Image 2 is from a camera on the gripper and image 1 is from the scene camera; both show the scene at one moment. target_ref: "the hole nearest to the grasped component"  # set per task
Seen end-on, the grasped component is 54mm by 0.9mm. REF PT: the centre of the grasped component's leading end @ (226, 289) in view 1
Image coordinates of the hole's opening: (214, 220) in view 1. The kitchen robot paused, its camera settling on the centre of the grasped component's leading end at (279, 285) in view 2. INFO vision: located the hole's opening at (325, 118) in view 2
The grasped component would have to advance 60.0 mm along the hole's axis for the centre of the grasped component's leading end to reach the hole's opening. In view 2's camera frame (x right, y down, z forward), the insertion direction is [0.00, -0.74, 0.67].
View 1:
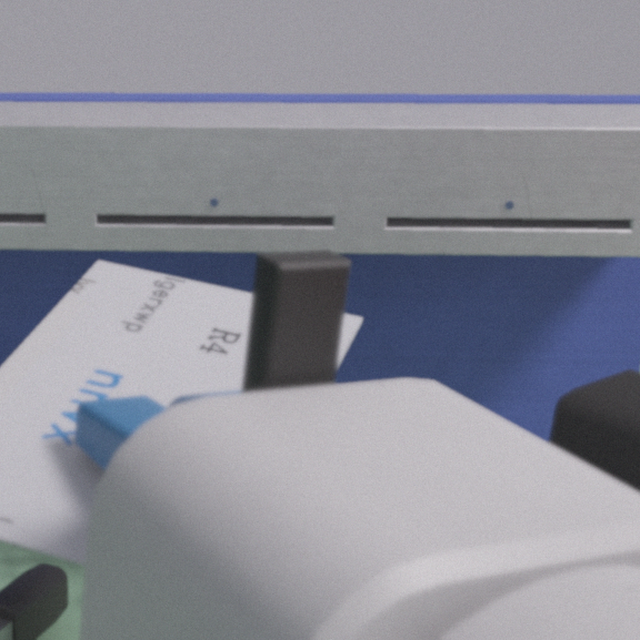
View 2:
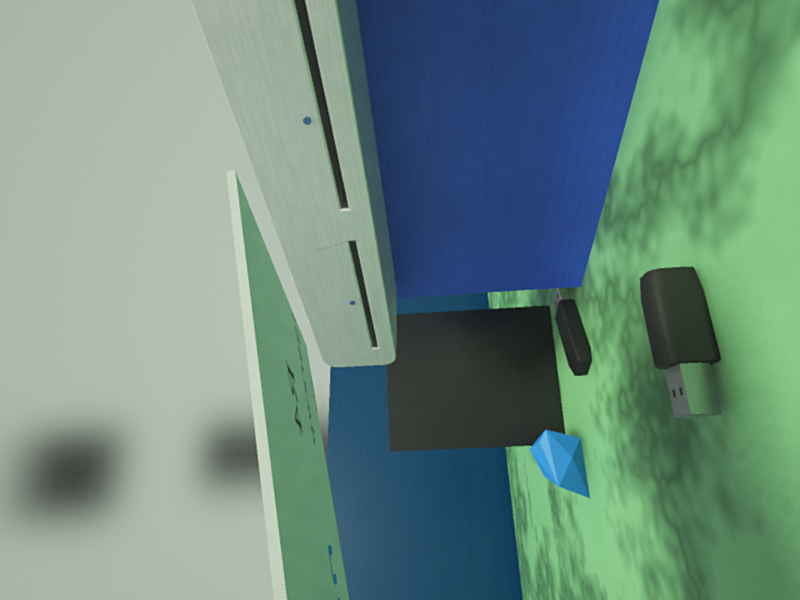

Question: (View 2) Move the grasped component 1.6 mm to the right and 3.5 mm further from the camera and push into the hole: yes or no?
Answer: No. Tilt the grasped component's tail end 18° to the left and 12° nearer to the camera, pivoting on its tip. Turn it 5° anticlockwise, as seen from its tail end. Then make that move, and slide it straight in.
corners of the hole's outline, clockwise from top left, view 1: (96, 214), (333, 217), (332, 227), (96, 224)
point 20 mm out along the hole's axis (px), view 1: (212, 241)
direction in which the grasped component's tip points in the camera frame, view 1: [0.37, -0.46, 0.81]
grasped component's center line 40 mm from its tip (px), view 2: (322, 570)
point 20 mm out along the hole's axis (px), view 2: (315, 164)
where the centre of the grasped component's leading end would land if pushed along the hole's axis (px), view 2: (321, 103)
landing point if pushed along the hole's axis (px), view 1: (230, 220)

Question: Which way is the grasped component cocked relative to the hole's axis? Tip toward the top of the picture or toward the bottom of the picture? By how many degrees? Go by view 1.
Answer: up, 12°

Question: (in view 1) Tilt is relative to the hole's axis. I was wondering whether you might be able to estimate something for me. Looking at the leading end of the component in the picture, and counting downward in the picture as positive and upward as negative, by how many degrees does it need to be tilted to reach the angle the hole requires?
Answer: +12°

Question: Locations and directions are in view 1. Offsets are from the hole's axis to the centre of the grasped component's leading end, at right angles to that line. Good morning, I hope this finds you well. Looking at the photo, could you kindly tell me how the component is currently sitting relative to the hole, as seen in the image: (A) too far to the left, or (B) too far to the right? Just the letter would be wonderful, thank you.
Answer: B

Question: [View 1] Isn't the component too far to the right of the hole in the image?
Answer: Yes
